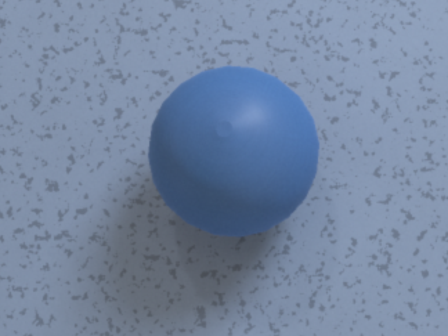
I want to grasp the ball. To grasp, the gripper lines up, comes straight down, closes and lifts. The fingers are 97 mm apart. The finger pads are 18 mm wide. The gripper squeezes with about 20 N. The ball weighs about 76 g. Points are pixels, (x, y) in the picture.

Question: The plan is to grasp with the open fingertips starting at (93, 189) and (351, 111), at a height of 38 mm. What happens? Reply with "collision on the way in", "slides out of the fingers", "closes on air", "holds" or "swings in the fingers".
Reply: holds
